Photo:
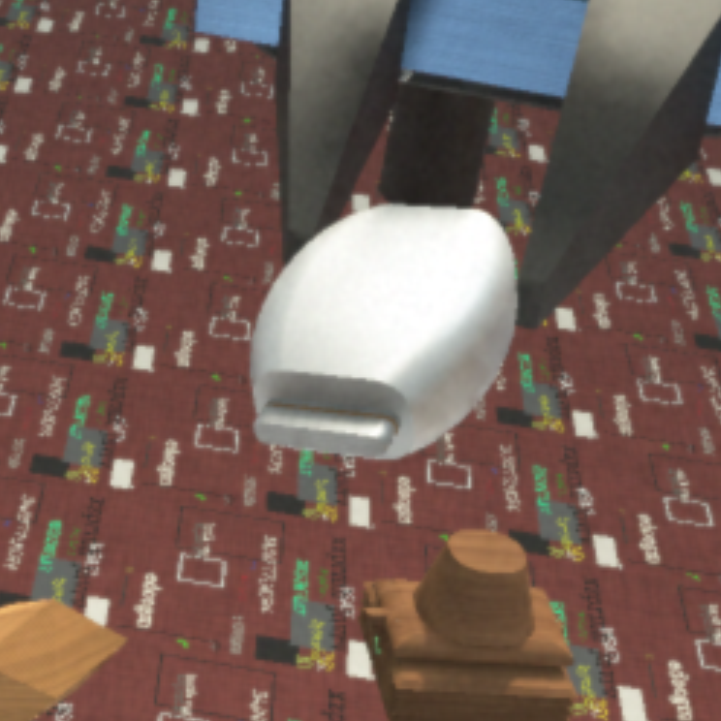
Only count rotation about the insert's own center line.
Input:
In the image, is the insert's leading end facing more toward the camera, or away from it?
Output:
toward
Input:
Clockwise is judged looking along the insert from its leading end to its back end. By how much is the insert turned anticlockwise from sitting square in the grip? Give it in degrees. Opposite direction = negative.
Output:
14
